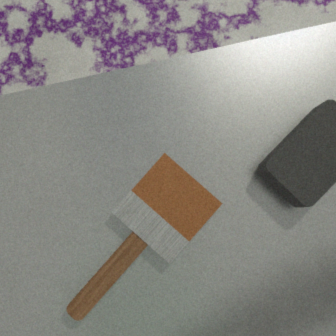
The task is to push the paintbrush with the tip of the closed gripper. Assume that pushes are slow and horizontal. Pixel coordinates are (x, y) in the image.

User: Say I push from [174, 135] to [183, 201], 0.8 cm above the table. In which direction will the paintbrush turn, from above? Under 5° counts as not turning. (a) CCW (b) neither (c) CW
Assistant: c
